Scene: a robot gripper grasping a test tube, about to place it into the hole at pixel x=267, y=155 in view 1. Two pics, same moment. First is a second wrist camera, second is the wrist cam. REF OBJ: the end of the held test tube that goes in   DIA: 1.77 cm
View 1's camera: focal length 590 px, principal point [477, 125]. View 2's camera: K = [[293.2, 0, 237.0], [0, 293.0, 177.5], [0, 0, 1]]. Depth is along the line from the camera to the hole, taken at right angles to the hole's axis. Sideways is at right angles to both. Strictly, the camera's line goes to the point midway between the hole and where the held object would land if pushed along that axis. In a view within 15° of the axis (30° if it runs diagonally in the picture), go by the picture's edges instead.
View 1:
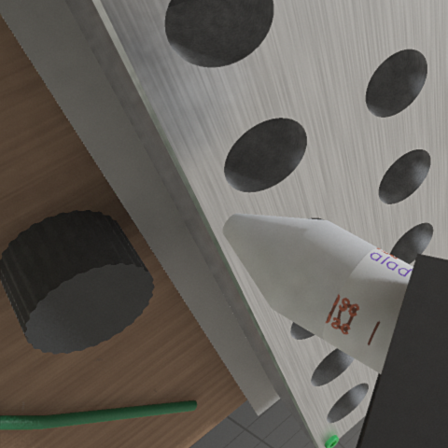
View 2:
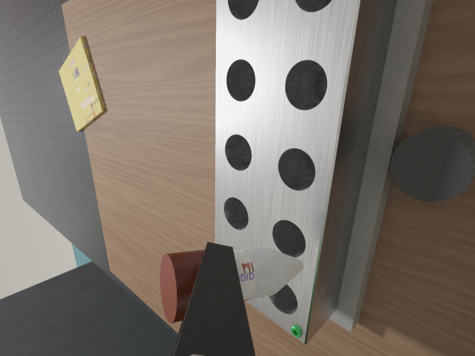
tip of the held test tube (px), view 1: [231, 224]
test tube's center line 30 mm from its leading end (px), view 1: [369, 302]
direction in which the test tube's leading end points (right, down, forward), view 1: [-0.88, -0.43, 0.19]
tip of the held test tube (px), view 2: [299, 265]
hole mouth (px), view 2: [288, 238]
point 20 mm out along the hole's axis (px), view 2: [260, 256]
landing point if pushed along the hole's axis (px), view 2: [314, 253]
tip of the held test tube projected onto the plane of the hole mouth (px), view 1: [202, 187]

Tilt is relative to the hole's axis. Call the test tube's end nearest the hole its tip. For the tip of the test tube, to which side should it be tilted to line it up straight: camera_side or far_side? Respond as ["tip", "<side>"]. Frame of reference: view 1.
["tip", "far_side"]

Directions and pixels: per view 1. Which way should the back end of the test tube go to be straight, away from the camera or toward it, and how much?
Toward the camera, 13 degrees.

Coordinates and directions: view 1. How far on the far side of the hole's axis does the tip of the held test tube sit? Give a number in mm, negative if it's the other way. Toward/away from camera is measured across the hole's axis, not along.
-4.0

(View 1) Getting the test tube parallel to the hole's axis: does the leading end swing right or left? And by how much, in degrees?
right, 18 deg

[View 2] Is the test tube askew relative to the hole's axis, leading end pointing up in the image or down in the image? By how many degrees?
down, 21 deg

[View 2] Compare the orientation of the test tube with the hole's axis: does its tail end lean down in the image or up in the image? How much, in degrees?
up, 21 deg

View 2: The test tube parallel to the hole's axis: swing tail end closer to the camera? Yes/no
yes

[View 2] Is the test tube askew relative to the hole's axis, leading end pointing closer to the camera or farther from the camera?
closer
